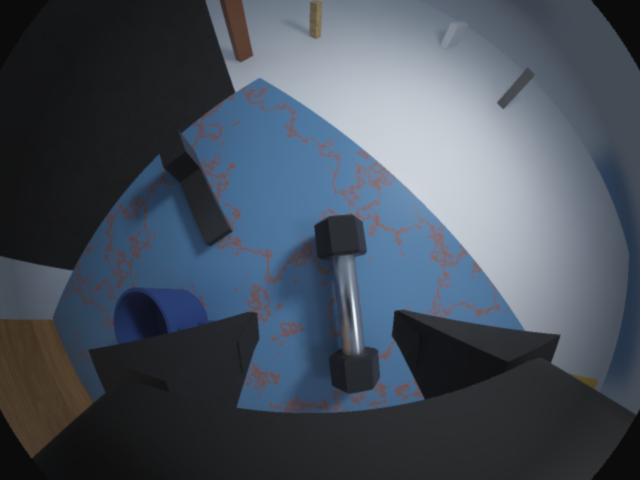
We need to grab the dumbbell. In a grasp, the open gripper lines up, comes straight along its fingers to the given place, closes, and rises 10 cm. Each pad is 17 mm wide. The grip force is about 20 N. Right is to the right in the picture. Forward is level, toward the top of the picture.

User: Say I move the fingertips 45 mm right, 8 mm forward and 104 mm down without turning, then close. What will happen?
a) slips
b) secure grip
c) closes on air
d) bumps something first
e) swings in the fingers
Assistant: b

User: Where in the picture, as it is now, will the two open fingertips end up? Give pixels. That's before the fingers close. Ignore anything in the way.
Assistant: (326, 301) and (398, 298)

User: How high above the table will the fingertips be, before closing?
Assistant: 19 mm

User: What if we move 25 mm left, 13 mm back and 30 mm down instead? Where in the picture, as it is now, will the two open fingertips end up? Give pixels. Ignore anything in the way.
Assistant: (234, 334) and (343, 337)

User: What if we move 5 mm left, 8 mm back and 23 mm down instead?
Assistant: (259, 331) and (374, 330)

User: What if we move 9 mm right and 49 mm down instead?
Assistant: (284, 315) and (382, 313)

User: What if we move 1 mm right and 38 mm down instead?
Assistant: (271, 317) and (376, 316)
